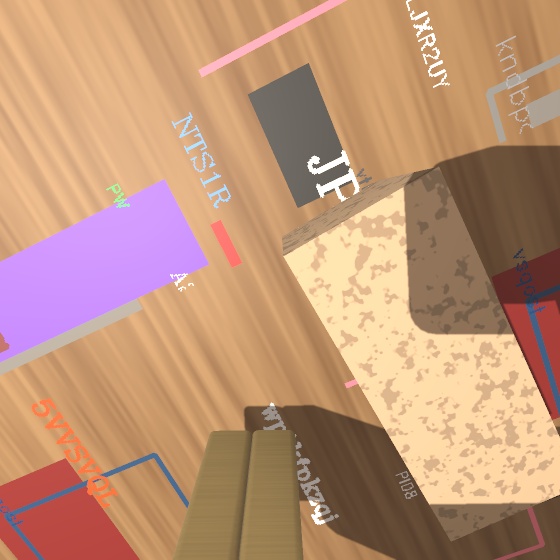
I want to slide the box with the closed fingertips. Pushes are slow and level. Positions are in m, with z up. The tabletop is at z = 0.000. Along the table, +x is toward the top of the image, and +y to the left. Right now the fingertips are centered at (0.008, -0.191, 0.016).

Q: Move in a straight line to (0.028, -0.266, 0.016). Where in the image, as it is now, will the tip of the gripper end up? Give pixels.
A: (501, 386)

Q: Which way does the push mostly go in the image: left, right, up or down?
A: right

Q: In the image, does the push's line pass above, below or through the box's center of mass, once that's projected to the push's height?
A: Below it

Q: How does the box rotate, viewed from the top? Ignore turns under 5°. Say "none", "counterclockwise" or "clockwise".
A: counterclockwise

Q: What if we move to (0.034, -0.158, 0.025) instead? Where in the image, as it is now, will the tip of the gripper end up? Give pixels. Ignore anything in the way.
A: (127, 388)
